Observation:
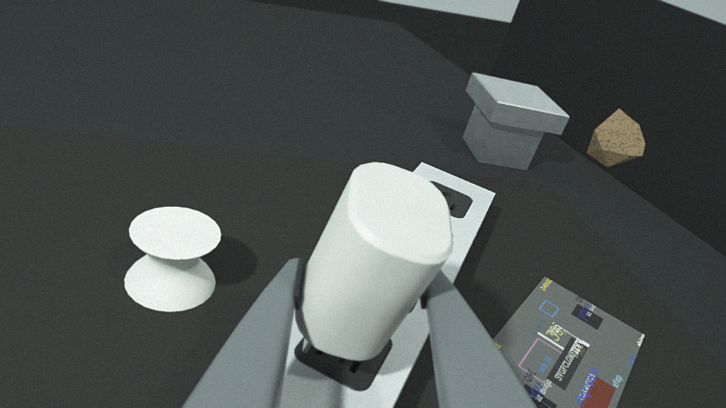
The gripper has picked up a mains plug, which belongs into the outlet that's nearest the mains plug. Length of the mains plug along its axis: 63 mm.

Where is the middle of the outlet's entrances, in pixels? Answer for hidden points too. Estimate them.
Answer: [345, 347]

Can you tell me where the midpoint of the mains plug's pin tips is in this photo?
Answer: [325, 337]

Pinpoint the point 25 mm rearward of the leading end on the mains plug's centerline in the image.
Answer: [352, 292]

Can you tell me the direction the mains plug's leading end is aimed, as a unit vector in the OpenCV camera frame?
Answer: [-0.38, 0.71, 0.60]

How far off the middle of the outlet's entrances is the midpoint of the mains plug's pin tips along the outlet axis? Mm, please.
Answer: 4.4 mm

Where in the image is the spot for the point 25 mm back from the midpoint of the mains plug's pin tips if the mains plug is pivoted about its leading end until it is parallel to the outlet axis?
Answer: [342, 281]

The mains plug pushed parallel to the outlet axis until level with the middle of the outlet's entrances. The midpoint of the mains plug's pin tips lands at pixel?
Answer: [322, 346]

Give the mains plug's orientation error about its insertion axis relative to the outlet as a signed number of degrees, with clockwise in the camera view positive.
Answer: -23°

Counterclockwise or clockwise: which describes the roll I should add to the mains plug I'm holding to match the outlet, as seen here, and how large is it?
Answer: Clockwise, 23°.

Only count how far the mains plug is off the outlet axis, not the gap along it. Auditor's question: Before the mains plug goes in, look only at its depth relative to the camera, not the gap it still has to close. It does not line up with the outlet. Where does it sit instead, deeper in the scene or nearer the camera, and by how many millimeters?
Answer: Nearer the camera, 3.2 mm

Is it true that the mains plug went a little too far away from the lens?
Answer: No

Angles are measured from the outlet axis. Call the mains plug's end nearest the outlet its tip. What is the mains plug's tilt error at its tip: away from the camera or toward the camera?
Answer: The tip is off by 7° away from the camera.

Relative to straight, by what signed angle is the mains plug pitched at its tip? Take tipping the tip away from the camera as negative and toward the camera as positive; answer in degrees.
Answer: -7°

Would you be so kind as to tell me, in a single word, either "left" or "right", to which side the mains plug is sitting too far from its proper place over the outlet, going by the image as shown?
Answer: left

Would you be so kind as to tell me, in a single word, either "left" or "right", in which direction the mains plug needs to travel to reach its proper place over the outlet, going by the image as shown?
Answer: right

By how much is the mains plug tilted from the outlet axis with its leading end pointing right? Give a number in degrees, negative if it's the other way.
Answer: -9
